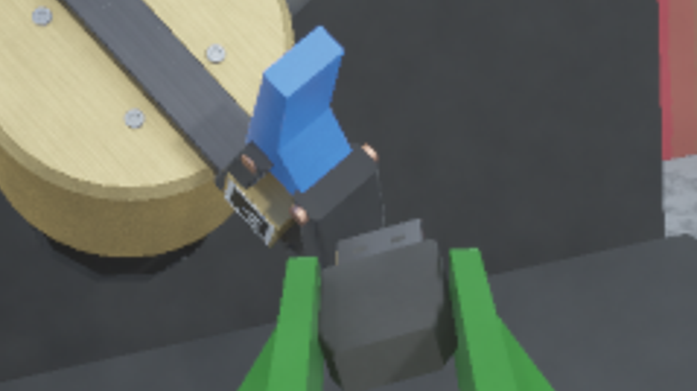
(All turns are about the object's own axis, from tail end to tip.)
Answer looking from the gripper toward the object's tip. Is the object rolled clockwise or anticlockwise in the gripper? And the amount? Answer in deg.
anticlockwise, 14 degrees
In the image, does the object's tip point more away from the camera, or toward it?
away
